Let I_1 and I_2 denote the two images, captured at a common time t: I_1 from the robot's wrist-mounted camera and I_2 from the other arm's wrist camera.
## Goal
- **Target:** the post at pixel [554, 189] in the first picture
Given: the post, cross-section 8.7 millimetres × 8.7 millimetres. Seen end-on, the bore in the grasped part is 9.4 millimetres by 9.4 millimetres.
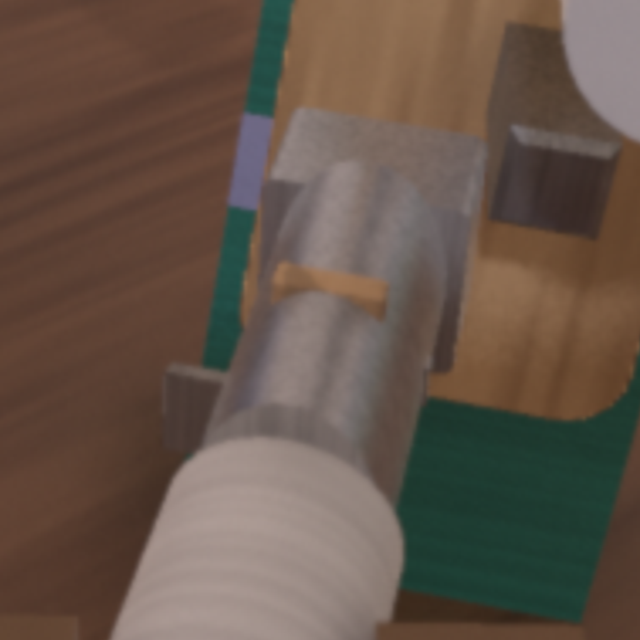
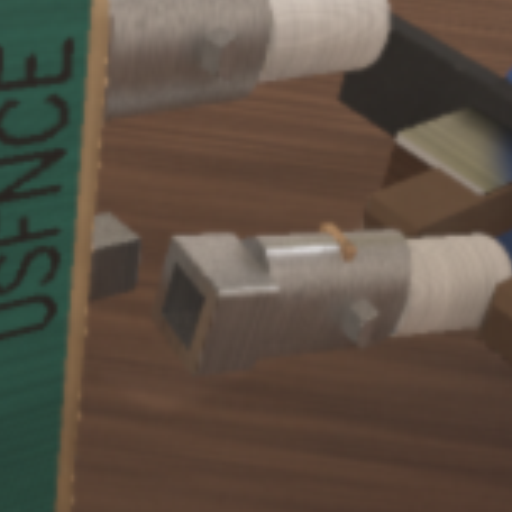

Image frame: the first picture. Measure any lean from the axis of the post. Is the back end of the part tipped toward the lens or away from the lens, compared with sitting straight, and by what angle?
Away from the lens, 4°
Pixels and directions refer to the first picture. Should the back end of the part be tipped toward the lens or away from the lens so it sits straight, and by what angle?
Toward the lens, 4°
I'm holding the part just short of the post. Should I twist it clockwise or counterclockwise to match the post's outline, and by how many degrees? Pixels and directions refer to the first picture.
Clockwise, 5 degrees.
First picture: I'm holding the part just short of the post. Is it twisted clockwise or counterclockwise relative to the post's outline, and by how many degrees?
Counterclockwise, 5 degrees.
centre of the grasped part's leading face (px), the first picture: [382, 200]
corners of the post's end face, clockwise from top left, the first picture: [519, 142], [609, 158], [589, 235], [501, 218]
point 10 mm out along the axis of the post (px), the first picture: [560, 258]
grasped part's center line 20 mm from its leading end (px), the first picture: [333, 366]
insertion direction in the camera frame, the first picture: [0.11, -0.40, 0.91]
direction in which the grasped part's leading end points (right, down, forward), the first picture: [0.24, -0.47, 0.85]
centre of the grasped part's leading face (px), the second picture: [182, 306]
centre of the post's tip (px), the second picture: [126, 250]
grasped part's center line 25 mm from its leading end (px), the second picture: [323, 294]
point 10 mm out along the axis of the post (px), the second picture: [182, 237]
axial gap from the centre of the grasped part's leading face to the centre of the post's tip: 0.16 cm
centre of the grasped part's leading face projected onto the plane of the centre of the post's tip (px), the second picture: [172, 308]
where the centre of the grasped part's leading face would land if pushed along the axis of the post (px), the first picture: [383, 189]
